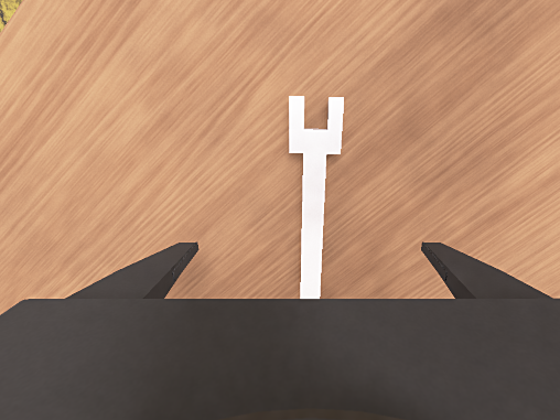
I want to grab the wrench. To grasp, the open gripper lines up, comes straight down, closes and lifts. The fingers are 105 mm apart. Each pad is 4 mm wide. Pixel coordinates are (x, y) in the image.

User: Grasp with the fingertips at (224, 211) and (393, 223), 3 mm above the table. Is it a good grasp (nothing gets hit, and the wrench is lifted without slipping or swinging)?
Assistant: Yes
